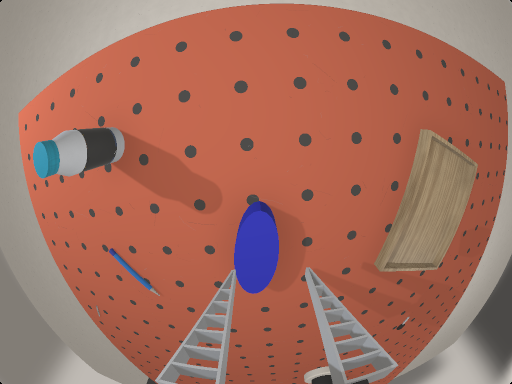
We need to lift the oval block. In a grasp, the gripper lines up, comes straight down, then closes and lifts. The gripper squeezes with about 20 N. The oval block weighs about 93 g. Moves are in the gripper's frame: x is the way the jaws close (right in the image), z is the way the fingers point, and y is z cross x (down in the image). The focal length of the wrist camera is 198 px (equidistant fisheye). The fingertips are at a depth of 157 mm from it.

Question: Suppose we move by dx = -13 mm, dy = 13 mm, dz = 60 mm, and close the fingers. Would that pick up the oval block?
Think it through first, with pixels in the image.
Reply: Open fingertips: [230, 248] and [281, 247]
Their height above the table: 6 mm
Way in: clear.
The fingers overlap it by 20 mm from their tips.
Width at the pads: 46 mm
Once gripped, the pads press on it head-on.
Weight: about 93 g
Center of mass: [256, 251], 1 mm horizontally from the middle of where it's gripped
The pads can hold that.
Answer: Yes.
